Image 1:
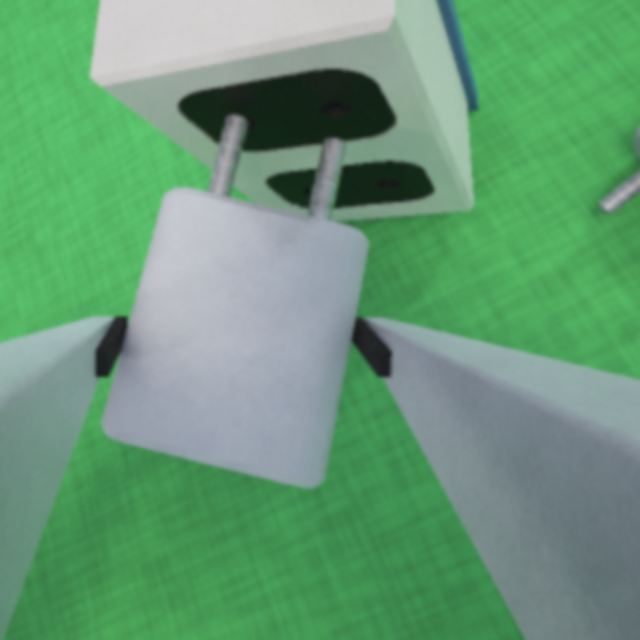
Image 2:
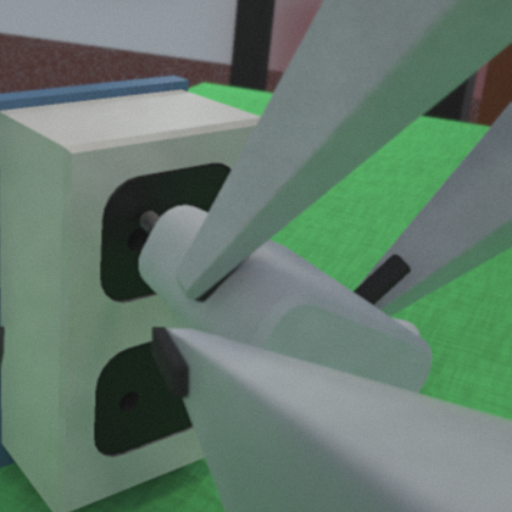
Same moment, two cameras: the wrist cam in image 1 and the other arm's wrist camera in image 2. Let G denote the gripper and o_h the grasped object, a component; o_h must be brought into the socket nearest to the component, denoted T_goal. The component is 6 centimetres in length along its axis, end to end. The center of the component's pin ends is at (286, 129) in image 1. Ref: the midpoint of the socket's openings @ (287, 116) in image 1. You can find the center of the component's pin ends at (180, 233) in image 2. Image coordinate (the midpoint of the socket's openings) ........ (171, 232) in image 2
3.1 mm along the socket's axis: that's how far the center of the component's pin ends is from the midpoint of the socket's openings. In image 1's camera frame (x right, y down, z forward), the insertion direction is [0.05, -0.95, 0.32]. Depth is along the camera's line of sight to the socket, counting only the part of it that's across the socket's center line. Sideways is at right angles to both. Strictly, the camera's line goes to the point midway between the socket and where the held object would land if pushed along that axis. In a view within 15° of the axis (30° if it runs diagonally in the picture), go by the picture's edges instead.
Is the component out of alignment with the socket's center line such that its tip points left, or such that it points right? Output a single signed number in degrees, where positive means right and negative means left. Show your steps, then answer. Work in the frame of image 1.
Tip at (286, 129)
50 mm back along its center line: (224, 395)
If it were straight, that would be at (279, 404)
The difference has a component of 56.0 px left
At about 5.91 px/mm, that's 56.0 / 5.91 = 9.5 mm
Its rear end leans asin(9.5 / 50) = 11° that way, so its tip points right
Final answer: 11
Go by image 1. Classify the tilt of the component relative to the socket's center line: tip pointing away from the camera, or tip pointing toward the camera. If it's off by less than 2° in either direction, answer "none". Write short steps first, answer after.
If it were straight, the component would be seen about 66° from end-on
It's seen about 69° from end-on
Its rear end leans 69 - 66 = 3° away from the camera, so its tip points toward the camera
Final answer: toward
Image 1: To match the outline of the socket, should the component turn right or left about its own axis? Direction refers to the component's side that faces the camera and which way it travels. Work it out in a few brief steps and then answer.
Across its tip, its midline runs from (227, 115) to (346, 143)
Matched to the socket, that would run from (233, 126) to (344, 132)
So it's rolled about 27° right
Final answer: left
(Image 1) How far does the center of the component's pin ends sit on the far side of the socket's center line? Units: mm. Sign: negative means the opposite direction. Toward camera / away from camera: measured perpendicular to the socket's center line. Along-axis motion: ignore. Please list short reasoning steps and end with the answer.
Image 1: tip at (286, 129), socket at (287, 116)
Image 2: tip at (180, 233), socket at (171, 232)
Let g be the gap along the axis, d the offset away from image 1's camera, and s the offset to the right in image 1
s ≈ -0.2 mm
In image 1 it looks 2.4 mm out along the axis: 0.9 g + 0.43 d = 2.4
In image 2 it looks -1.0 mm across the axis (down is positive): 0.97 d - 0.23 s = -1.0
Solving: g = 3.2 mm, d = -1.1 mm
Final answer: -1.1
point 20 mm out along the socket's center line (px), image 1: (285, 215)
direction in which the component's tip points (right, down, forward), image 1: [0.23, -0.94, 0.25]
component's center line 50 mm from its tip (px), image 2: (309, 338)
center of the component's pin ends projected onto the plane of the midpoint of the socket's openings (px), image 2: (172, 228)
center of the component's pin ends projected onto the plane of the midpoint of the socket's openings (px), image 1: (286, 114)
